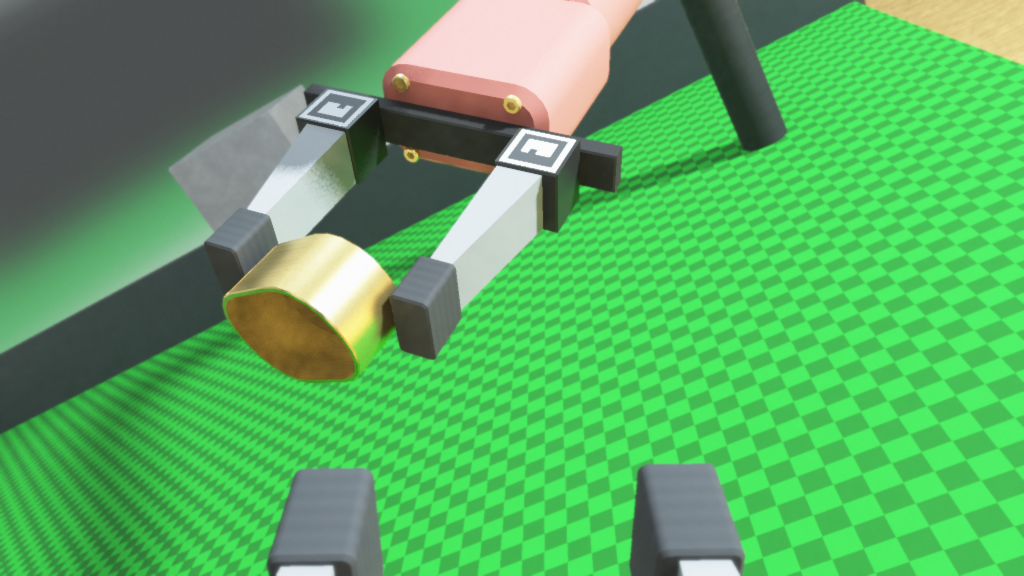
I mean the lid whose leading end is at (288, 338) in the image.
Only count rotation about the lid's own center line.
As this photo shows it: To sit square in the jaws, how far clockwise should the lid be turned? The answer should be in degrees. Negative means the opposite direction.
32
